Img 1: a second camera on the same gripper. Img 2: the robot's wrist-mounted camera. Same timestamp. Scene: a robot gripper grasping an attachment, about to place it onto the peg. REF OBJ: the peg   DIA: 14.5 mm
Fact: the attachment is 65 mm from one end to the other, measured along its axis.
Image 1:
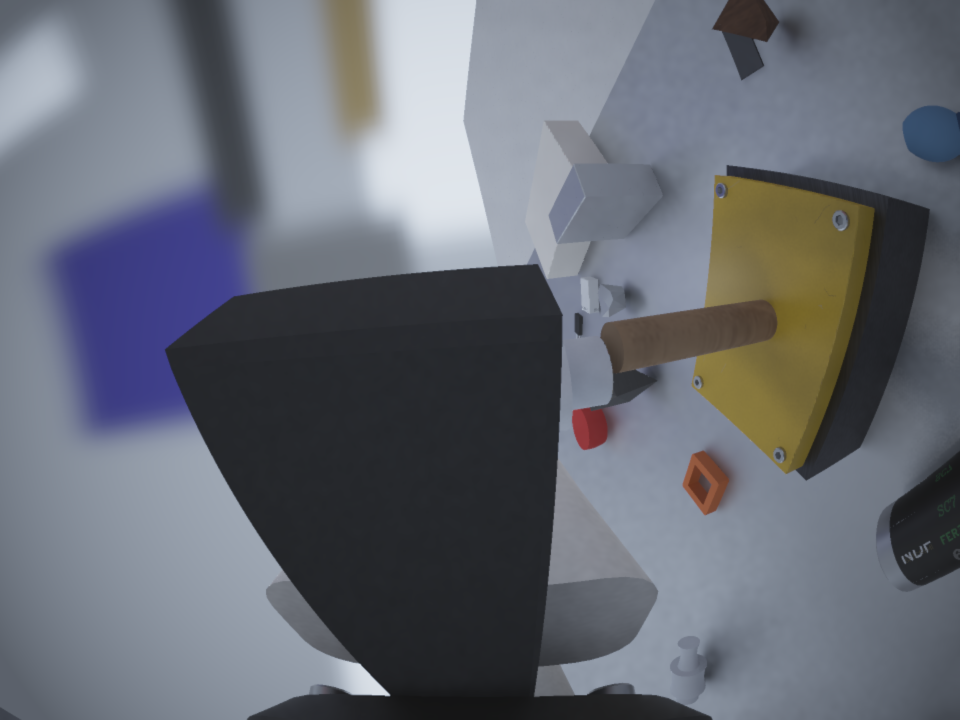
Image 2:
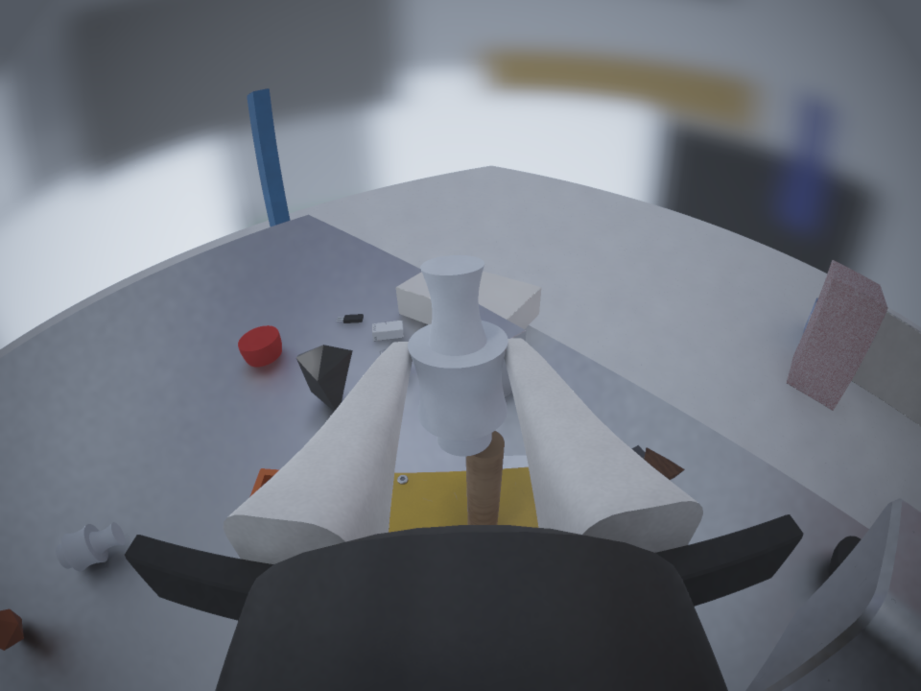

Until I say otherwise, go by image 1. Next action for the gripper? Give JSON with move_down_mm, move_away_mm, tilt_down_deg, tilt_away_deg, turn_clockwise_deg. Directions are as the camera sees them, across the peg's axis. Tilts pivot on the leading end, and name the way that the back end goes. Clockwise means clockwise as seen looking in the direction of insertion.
{"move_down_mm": -5.6, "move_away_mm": -5.0, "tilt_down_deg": 2, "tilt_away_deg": -6, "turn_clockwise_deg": 0}
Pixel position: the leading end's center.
(601,370)
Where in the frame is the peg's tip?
(611,347)
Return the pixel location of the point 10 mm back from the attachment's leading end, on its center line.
(568,375)
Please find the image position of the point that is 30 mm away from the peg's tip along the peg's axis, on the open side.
(508,366)
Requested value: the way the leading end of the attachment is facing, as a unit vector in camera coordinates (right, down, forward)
[0.99, -0.14, 0.02]
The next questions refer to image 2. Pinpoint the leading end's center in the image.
(464,437)
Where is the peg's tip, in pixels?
(484,442)
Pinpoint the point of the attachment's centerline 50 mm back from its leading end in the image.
(455,312)
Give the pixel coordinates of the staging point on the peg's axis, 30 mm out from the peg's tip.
(486,382)
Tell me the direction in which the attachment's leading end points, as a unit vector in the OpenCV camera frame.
[0.06, 0.87, 0.50]
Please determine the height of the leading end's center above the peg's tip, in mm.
2 mm
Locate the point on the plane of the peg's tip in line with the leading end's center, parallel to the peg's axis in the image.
(464,441)
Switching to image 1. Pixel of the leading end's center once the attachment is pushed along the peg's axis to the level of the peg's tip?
(607,368)
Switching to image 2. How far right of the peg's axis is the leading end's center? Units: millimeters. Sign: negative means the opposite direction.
-7
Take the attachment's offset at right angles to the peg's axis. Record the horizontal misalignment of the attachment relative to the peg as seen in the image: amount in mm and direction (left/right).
7 mm left
